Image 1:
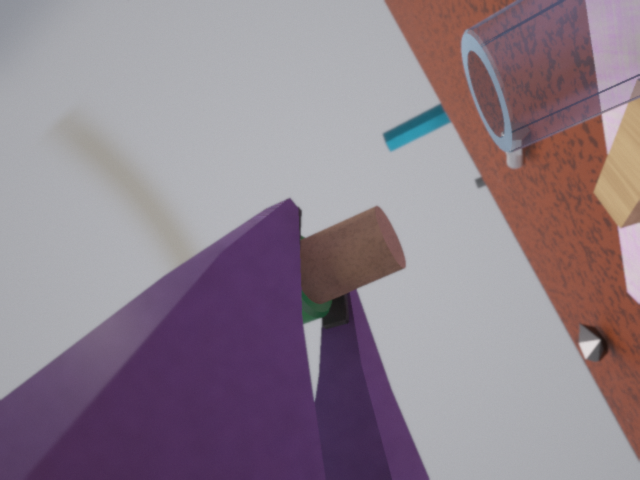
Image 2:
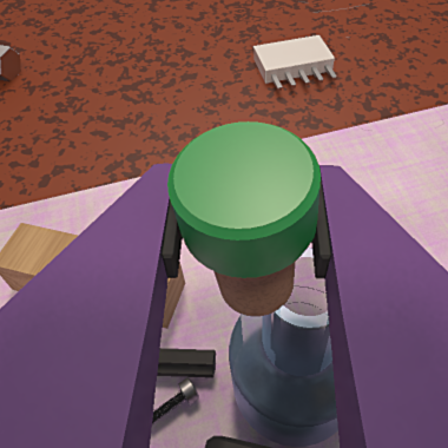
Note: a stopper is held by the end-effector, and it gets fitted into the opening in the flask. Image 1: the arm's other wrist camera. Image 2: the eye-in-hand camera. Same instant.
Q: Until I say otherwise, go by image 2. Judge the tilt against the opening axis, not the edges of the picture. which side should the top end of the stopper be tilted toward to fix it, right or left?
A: right

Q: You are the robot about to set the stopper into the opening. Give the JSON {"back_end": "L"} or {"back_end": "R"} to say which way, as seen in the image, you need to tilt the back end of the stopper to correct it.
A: {"back_end": "R"}

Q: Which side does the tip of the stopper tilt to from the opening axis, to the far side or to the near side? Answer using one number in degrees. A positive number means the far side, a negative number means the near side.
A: +1.4

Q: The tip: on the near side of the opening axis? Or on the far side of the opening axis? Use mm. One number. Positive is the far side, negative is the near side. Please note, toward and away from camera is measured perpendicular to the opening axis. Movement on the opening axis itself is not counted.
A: -13

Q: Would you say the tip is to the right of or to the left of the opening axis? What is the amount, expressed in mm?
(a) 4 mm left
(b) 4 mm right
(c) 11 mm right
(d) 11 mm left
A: d

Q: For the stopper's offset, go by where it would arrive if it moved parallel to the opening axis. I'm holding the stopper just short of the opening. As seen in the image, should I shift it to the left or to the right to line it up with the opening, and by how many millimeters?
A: To the right, 11 mm
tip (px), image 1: (391, 236)
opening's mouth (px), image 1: (485, 95)
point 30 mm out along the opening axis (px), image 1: (333, 171)
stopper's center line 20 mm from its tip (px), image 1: (309, 272)
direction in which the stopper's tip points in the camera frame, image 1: [0.83, -0.40, -0.38]
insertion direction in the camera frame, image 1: [0.86, -0.36, -0.37]
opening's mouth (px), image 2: (307, 285)
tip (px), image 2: (256, 280)
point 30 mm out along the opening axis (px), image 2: (318, 209)
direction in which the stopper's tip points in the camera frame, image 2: [0.05, 0.65, 0.76]
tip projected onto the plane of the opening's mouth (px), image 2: (257, 334)
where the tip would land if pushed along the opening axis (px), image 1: (523, 185)
